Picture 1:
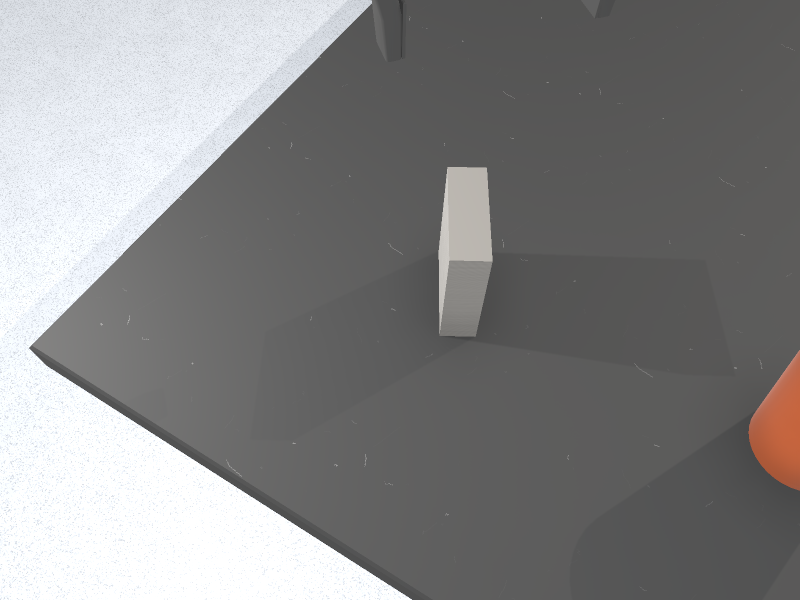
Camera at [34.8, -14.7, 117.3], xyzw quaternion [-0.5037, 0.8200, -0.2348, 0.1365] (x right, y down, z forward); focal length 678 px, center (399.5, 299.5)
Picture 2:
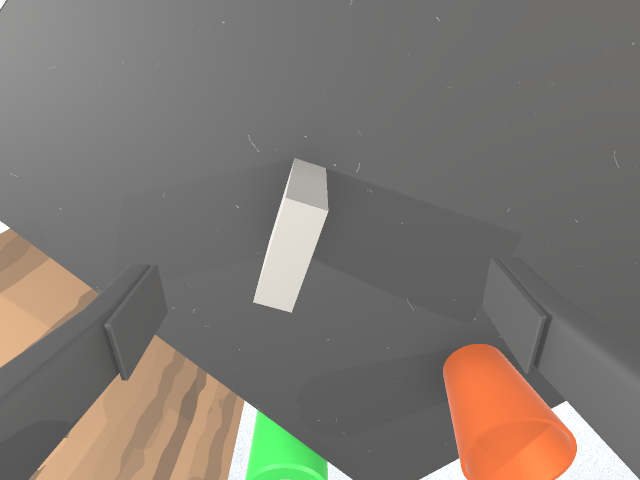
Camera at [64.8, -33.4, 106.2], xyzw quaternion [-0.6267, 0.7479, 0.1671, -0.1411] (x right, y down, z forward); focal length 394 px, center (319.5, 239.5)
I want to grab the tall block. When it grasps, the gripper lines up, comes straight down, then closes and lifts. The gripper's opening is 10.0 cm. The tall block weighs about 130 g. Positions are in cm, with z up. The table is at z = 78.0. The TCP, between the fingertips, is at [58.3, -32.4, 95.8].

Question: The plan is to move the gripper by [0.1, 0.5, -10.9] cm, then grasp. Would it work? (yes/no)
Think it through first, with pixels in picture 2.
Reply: Open fingertips: [224, 183] and [402, 180]
Their height above the table: 6.9 cm
Way in: clear.
The fingers overlap it by 1.8 cm from their tips.
They only catch its edge, so the first finger pushes it aside.
Answer: no

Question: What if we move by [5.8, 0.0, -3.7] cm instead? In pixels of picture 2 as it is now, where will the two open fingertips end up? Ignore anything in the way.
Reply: [143, 83] and [443, 76]

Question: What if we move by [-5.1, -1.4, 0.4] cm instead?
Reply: [245, 409] and [528, 404]
